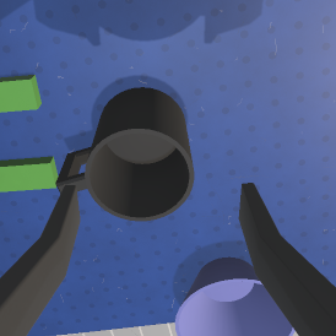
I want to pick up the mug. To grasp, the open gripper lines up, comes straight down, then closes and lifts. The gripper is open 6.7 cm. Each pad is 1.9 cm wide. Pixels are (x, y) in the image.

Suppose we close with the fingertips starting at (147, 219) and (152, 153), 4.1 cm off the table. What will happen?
It's held firmly, and lifts cleanly.
